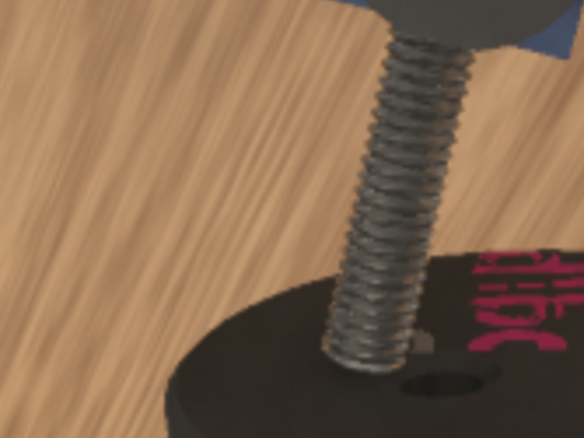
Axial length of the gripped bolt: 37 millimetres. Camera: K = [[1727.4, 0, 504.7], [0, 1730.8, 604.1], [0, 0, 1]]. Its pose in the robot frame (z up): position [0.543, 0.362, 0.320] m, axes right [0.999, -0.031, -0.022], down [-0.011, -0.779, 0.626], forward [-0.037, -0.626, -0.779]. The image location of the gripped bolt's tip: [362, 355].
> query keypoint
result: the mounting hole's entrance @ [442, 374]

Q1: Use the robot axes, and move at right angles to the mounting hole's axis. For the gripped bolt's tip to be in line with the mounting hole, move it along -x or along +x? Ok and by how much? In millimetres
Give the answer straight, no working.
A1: +x, 5.5 mm
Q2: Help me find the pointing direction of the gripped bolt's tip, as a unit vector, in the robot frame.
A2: [-0.27, -0.95, 0.15]
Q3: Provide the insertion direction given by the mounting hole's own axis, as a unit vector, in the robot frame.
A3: [0.00, -0.99, 0.16]
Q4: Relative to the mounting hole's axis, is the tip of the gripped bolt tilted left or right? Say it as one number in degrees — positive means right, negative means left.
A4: -15
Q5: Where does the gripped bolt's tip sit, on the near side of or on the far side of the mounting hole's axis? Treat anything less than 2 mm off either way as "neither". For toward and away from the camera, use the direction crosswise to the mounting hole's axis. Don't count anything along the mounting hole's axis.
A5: neither
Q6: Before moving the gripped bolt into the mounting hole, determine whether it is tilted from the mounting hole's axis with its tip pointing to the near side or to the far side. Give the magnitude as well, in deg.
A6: far side, 2°
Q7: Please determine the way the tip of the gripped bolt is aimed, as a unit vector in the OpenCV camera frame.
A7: [-0.24, 0.84, 0.49]
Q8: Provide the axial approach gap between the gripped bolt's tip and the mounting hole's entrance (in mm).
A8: 1.3 mm
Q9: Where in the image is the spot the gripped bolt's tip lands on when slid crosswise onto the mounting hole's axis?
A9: [441, 356]
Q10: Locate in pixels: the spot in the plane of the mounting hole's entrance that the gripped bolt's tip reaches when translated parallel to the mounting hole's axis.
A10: [364, 373]
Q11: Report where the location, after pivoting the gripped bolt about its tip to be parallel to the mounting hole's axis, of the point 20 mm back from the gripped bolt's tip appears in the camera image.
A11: [341, 62]
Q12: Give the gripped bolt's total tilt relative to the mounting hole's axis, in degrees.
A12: 16°
